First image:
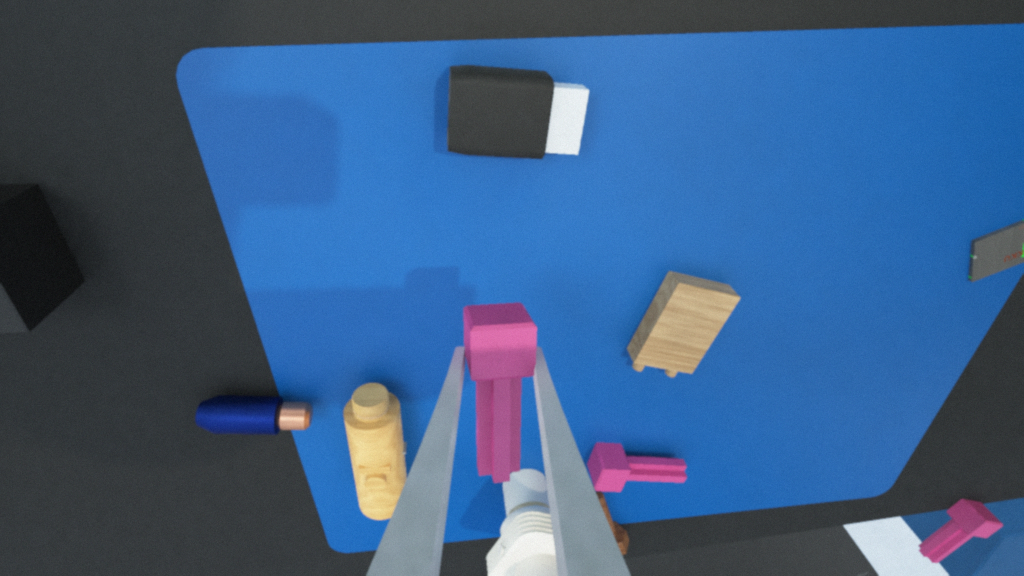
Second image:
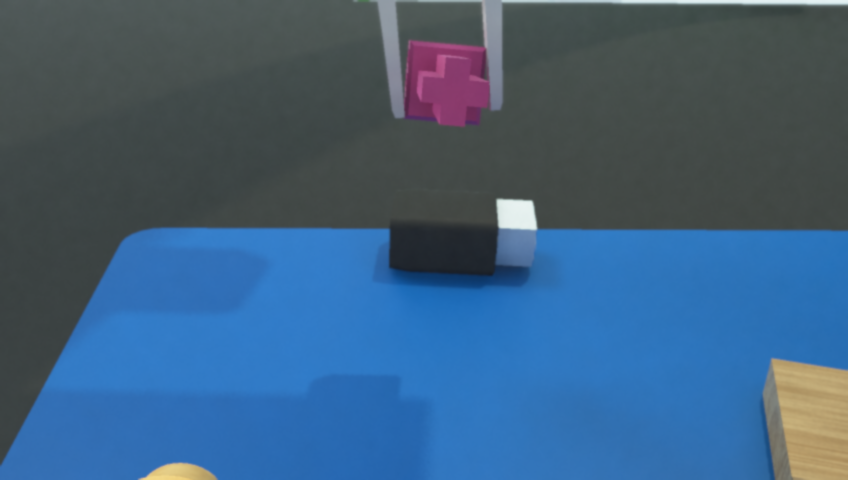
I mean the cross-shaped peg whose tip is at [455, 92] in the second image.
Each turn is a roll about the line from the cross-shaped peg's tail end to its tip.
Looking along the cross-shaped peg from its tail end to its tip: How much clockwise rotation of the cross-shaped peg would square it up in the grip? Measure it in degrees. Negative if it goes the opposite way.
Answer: 10

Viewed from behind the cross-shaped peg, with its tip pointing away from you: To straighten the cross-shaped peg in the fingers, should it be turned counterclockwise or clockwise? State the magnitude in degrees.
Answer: 10° clockwise

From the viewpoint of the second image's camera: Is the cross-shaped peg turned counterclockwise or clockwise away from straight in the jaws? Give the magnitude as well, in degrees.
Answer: 10° clockwise
